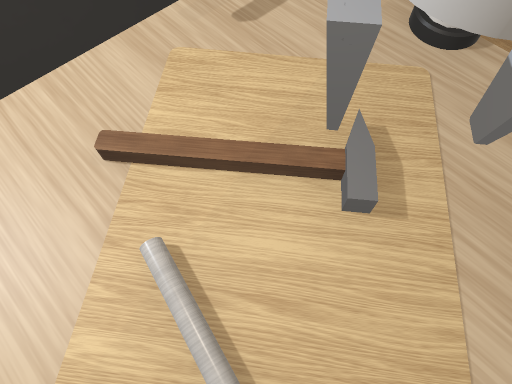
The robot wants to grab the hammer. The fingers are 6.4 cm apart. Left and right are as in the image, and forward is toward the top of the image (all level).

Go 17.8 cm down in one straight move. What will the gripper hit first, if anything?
The table
